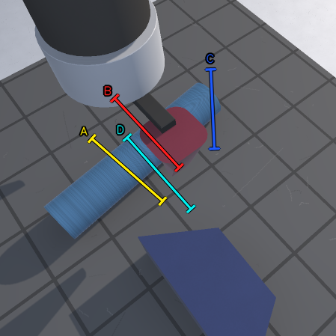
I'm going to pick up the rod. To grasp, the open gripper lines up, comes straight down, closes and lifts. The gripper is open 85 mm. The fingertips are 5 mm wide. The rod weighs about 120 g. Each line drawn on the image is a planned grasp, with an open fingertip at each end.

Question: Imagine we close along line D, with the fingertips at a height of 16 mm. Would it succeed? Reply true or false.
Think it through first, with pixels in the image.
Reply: Open fingertips: (127, 137) and (190, 208)
Way in: clear.
The fingers overlap it by 16 mm from their tips.
Width at the pads: 32 mm
Once gripped, the pads press on it about 5° from head-on.
Weight: about 120 g
Center of mass: (140, 154), 2 mm horizontally from the middle of where it's gripped
The pads can hold that.
Answer: true
